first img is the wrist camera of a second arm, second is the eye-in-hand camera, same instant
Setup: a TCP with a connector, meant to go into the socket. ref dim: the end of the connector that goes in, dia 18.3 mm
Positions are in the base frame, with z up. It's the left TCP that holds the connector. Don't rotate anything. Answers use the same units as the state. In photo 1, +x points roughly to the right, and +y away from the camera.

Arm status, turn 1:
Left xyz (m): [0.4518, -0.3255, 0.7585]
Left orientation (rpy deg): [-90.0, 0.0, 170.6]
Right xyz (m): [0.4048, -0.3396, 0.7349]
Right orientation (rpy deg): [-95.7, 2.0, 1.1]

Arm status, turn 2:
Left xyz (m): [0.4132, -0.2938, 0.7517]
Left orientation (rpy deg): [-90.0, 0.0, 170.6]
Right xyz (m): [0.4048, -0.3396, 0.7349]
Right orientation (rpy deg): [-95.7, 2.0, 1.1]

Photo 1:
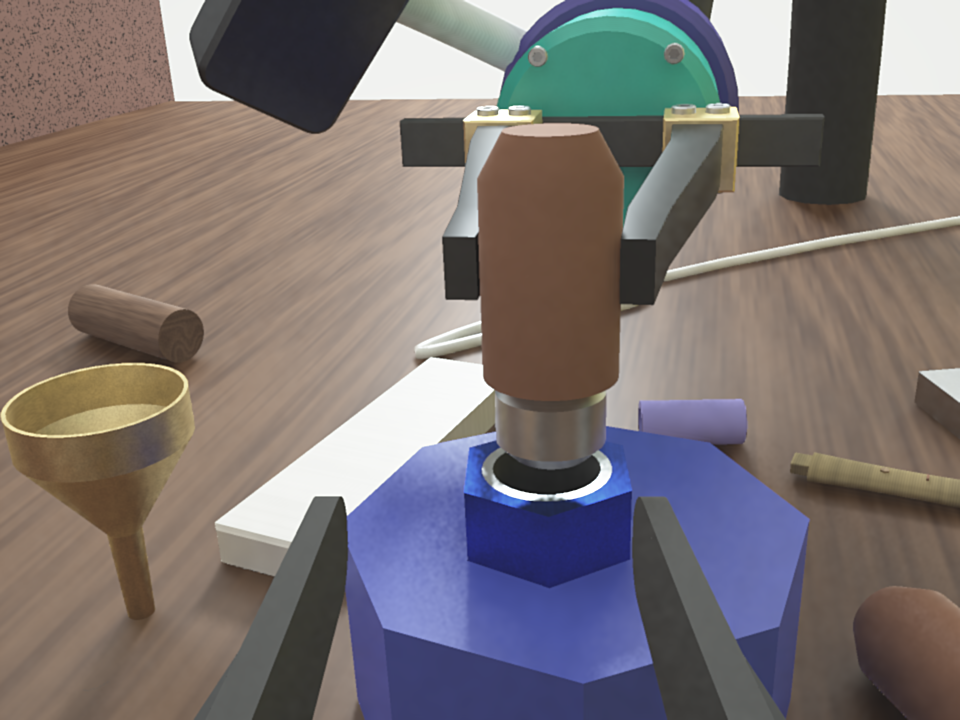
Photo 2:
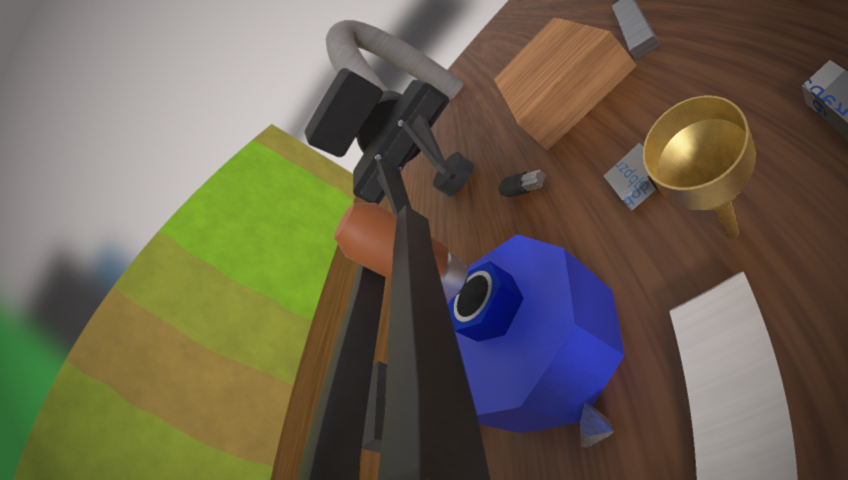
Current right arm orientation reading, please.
[-95.7, 2.0, 1.1]
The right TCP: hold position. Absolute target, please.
[0.4048, -0.3396, 0.7349]
